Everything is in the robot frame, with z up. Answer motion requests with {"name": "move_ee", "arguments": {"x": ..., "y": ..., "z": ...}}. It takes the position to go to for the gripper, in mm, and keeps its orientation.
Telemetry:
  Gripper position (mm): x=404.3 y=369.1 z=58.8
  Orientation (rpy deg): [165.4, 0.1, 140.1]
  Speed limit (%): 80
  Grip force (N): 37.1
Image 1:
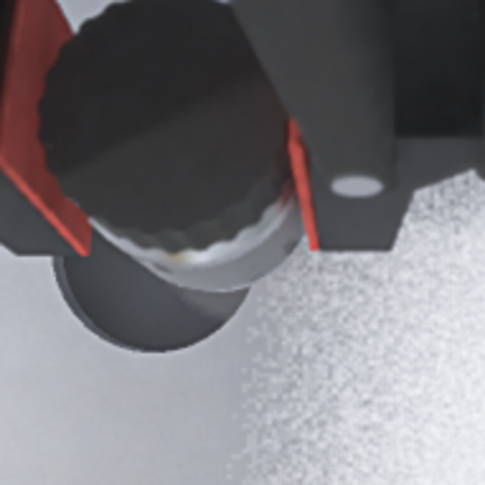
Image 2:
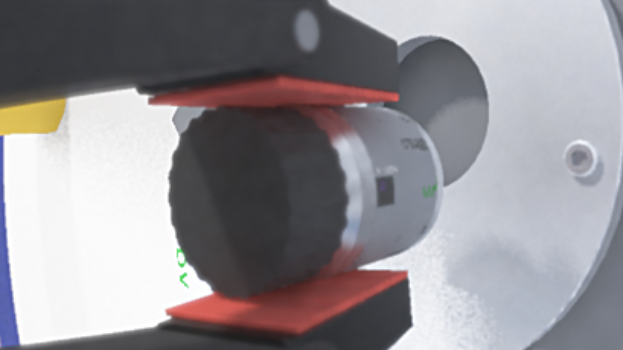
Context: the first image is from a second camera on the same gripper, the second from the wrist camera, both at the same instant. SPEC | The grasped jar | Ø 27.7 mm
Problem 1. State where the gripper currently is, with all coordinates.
x=404.3 y=369.1 z=58.8
